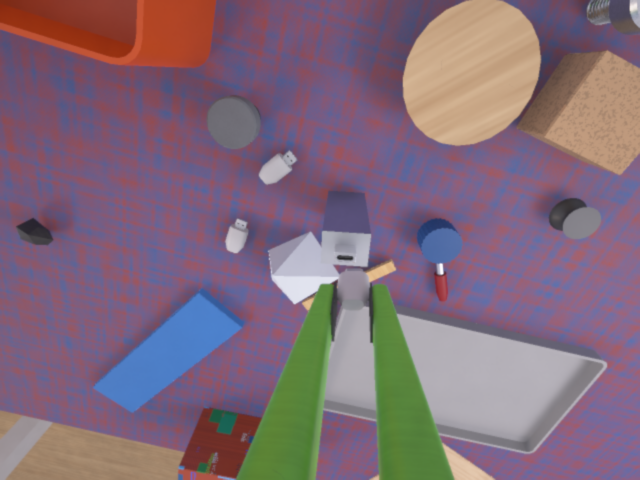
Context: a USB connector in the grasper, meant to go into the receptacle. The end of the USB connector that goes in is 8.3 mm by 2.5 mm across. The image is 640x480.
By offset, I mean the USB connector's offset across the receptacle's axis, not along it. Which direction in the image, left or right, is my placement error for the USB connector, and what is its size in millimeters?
Right, 4.2 mm

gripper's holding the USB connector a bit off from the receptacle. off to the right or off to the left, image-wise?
to the right

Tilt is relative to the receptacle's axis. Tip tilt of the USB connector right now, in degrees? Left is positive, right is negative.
-2°

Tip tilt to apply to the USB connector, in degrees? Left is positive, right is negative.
+2°
